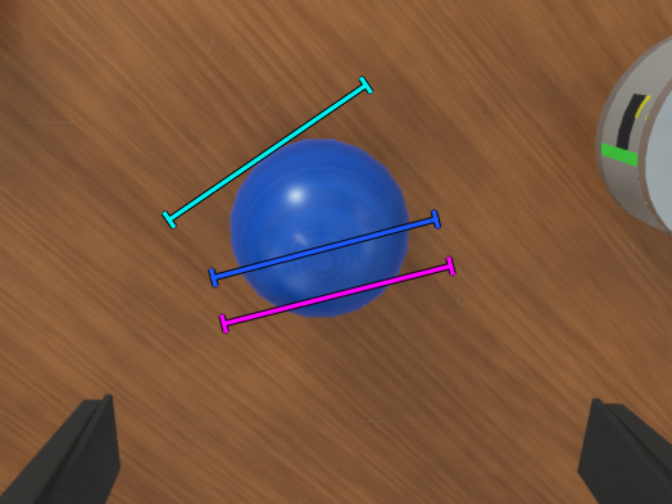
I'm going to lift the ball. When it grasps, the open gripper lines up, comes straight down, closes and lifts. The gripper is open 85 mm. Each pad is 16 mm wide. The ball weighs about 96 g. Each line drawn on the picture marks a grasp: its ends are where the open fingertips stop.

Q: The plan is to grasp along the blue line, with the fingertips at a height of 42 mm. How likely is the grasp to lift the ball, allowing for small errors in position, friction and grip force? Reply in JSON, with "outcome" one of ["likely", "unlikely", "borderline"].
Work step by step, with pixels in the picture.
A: Open fingertips: (213, 277) and (435, 219)
Way in: clear.
The fingers overlap it by 25 mm from their tips.
Width at the pads: 64 mm
Once gripped, the pads press on it about 10° from head-on.
Weight: about 96 g
Center of mass: (319, 228), 5 mm horizontally from the middle of where it's gripped
The pads can hold that.
Answer: {"outcome": "likely"}
